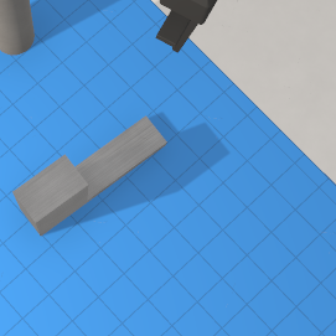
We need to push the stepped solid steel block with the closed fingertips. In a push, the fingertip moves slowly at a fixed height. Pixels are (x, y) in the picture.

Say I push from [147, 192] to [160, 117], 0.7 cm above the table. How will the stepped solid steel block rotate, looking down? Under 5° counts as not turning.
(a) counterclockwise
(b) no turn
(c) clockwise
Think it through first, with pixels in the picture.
In the picture, it goes mostly up.
The center of mass is at [65, 189]. Projected to the push's height, it's at [65, 195].
The push's line passes right of the center of mass.
Pushing up, right of the center of mass, turns it counterclockwise.
Answer: a
